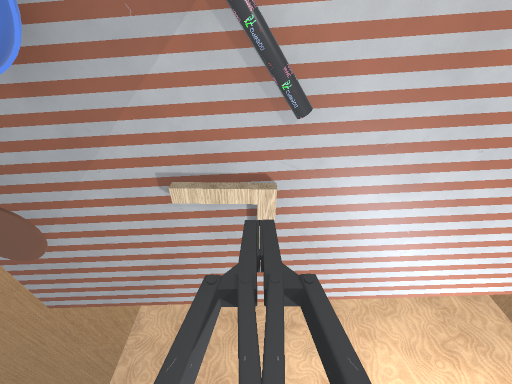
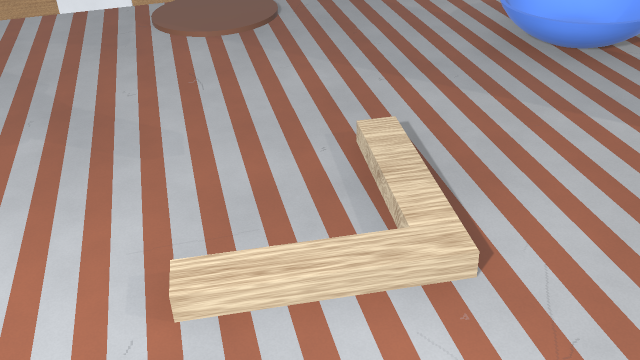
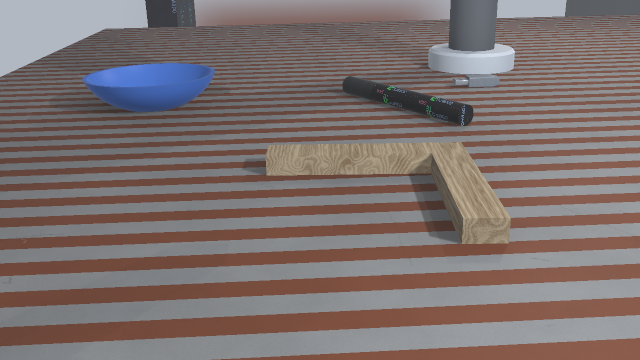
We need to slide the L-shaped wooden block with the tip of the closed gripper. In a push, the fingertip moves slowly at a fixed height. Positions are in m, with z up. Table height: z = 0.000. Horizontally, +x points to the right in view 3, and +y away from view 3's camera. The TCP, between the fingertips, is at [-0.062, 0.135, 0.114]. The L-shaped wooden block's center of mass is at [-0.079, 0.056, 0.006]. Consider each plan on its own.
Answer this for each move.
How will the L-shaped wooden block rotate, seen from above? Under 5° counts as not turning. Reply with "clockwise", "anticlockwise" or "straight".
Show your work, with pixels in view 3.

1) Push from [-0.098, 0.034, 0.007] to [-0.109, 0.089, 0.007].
Center of mass: [405, 172]
Path: [375, 185] to [349, 153]
Looking along the push, its line passes 0.023 m left of the center of mass.
Pushing on the left turns it clockwise.
Answer: clockwise

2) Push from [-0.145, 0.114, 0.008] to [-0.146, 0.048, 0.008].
Center of mass: [405, 172]
Path: [291, 140] to [284, 175]
Looking along the push, its line passes 0.067 m right of the center of mass.
Pushing on the right turns it counterclockwise.
Answer: anticlockwise

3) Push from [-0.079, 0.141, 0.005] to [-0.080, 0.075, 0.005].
Center of mass: [405, 172]
Path: [390, 132] to [400, 164]
Looking along the push, its line passes 0.001 m right of the center of mass.
That leaves almost no lever to turn it.
Answer: straight

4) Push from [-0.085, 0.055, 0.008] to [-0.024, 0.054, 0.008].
Center of mass: [405, 172]
Path: [395, 170] to [507, 169]
Looking along the push, its line passes 0.001 m right of the center of mass.
That leaves almost no lever to turn it.
Answer: straight

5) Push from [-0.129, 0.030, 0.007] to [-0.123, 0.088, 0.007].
Center of mass: [405, 172]
Path: [316, 189] to [326, 154]
Looking along the push, its line passes 0.047 m left of the center of mass.
Pushing on the left turns it clockwise.
Answer: clockwise
